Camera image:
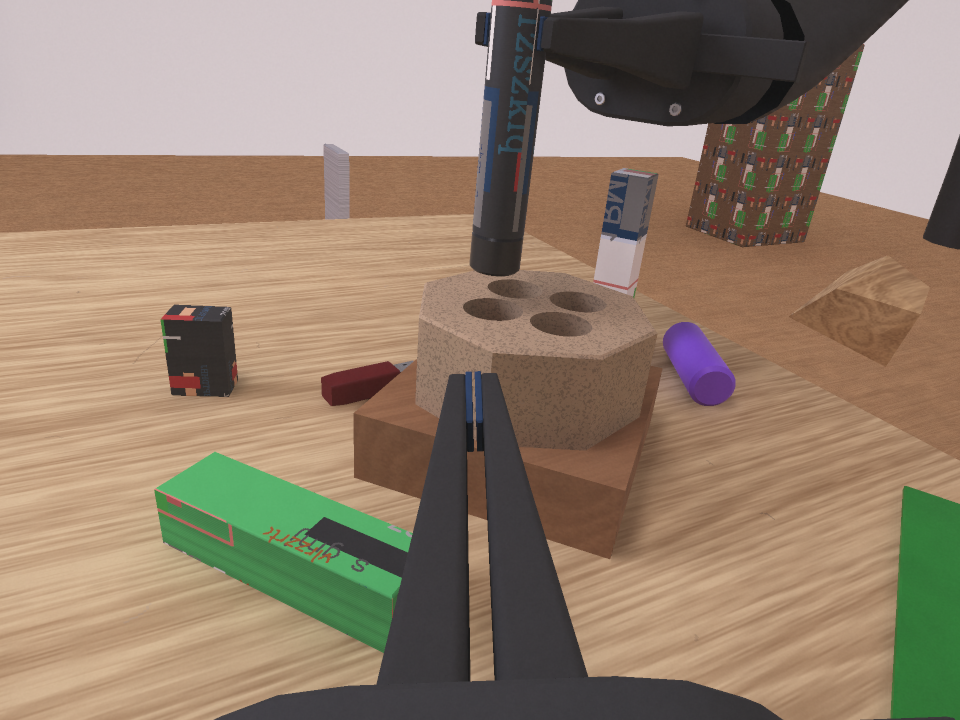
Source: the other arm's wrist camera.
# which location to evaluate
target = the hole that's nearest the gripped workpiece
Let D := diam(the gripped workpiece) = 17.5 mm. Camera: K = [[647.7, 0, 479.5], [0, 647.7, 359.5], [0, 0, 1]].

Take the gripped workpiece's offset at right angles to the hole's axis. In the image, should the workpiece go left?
No
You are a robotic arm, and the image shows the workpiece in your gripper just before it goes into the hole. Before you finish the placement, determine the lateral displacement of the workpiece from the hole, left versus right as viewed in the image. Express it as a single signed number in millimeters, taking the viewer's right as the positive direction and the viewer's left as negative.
-0.9 mm
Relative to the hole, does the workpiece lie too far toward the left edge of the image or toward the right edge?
It lies too far toward the left edge.
